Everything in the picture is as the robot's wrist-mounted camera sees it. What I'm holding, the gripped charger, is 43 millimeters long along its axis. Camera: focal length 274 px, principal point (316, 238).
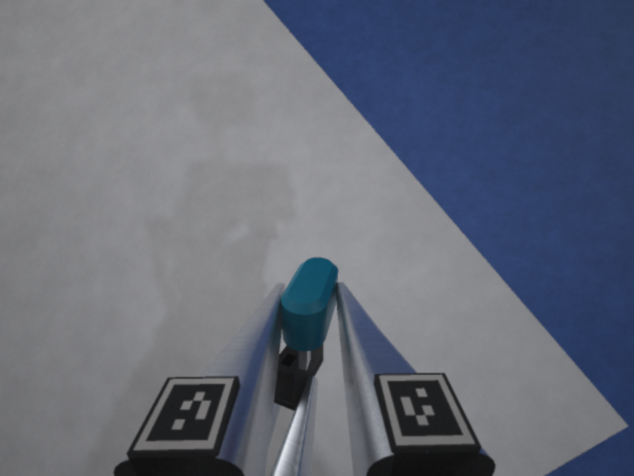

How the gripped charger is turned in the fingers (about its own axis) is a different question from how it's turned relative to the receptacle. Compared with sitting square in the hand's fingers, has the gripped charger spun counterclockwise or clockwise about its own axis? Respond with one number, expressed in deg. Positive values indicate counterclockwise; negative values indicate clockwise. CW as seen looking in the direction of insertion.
-15
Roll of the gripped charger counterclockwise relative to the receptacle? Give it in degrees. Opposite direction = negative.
+10
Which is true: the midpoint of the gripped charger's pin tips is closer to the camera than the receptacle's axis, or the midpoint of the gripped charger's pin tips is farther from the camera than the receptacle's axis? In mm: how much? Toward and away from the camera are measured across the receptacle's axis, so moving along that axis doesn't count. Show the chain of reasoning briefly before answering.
Leading end at (310, 347), receptacle at (299, 345)
Gap along the axis ≈ 2.3 mm
Pushed straight in, it lands at (310, 350)
Its miss has a component of 5.9 px closer to the camera
Scale that way ≈ 1.34 px/mm
Offset = 5.9 / 1.34 = 4.4 mm
Final answer: 4.4 mm closer
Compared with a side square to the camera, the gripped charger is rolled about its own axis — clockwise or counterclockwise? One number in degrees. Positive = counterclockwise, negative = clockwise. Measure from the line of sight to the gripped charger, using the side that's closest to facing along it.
-14
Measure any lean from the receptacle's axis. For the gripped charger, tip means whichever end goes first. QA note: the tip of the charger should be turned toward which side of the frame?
Right
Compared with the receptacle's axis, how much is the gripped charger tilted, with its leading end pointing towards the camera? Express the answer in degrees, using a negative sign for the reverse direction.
-7
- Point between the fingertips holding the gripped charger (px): (310, 288)
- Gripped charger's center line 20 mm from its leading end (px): (311, 317)
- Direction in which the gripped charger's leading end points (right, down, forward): [-0.03, 0.90, 0.44]
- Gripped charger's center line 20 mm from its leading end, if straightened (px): (309, 314)
